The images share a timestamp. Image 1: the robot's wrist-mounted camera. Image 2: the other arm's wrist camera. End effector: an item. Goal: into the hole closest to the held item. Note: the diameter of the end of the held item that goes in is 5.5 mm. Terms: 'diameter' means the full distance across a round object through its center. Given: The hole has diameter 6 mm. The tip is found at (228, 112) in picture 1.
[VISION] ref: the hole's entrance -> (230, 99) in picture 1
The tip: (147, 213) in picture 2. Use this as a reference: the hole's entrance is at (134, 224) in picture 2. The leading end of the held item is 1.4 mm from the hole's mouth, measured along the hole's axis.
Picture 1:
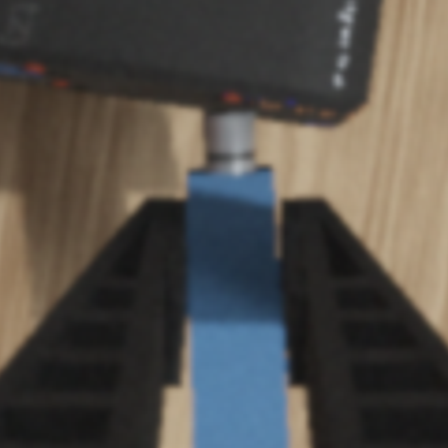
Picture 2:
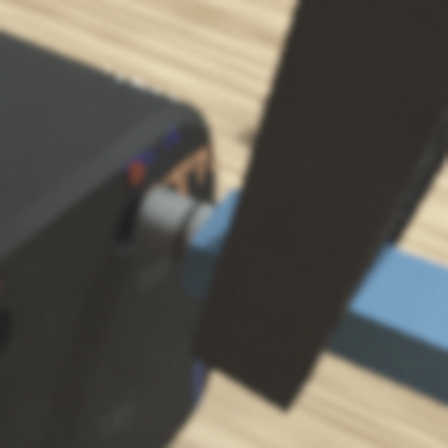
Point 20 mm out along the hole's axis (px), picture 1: (200, 288)
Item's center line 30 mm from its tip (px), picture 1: (239, 391)
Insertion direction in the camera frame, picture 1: [0.15, -0.99, -0.04]
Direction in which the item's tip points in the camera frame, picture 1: [-0.04, -0.98, -0.20]
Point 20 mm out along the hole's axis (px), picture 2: (317, 304)
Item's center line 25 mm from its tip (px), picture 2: (400, 316)
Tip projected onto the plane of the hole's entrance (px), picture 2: (134, 208)
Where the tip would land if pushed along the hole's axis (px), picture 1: (230, 98)
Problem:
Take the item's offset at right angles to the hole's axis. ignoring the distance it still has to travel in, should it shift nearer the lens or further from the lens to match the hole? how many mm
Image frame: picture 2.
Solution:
further from the lens, 1.3 mm
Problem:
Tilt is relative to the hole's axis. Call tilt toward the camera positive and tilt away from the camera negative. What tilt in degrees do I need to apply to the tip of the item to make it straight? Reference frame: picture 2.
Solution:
-14°
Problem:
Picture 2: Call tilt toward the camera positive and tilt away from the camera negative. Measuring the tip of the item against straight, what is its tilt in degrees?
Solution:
+14°
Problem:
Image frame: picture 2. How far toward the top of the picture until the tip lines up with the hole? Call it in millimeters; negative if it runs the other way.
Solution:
-1.3
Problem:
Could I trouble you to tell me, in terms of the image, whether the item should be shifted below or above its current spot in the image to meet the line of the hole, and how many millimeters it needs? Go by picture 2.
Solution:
Below, 1.3 mm
